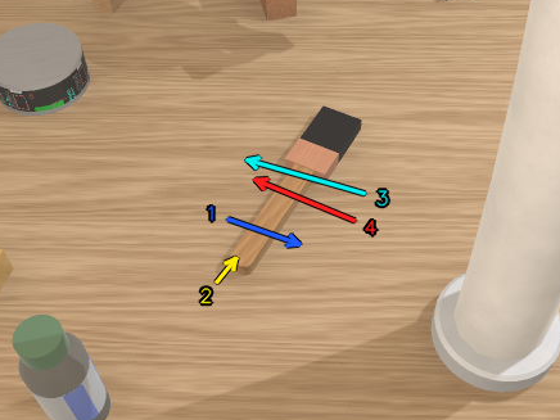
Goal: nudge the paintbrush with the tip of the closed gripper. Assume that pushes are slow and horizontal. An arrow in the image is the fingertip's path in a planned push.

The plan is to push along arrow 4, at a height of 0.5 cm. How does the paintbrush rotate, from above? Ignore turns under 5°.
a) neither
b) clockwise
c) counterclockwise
b

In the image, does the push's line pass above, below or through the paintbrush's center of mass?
Below it
